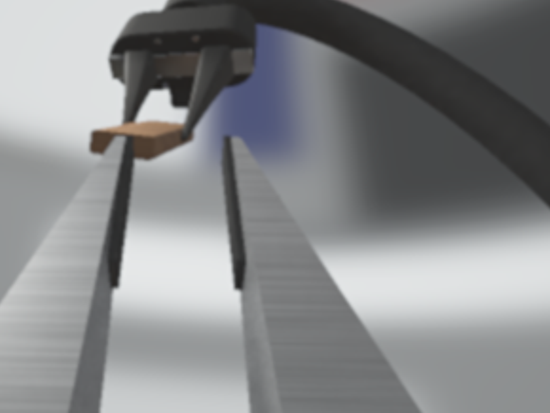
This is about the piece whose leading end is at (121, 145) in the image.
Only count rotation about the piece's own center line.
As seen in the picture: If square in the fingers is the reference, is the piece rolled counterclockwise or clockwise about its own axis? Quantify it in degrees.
Clockwise, 7.7°
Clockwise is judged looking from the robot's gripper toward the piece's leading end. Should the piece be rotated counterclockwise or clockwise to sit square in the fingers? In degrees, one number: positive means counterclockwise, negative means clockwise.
-7.7
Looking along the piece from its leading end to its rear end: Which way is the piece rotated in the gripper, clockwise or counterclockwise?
Clockwise
